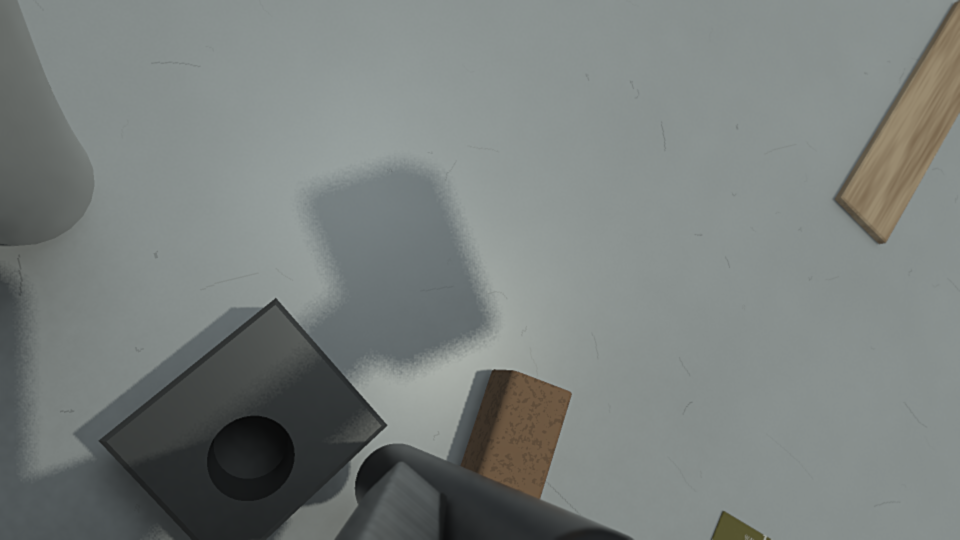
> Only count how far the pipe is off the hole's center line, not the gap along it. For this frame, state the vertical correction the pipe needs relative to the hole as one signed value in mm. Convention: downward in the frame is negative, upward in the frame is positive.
+5.2 mm

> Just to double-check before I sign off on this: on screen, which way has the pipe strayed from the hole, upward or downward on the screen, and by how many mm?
Downward, 5.2 mm

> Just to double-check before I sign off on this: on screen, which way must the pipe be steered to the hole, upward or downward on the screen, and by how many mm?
Upward, 5.2 mm

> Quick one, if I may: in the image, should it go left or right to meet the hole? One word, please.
left

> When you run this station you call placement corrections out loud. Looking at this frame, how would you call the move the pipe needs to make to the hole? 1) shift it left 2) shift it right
1

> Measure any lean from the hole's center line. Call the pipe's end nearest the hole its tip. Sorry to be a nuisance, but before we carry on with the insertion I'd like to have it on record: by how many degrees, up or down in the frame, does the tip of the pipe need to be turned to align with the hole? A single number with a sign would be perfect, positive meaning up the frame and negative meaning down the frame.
+1.8°
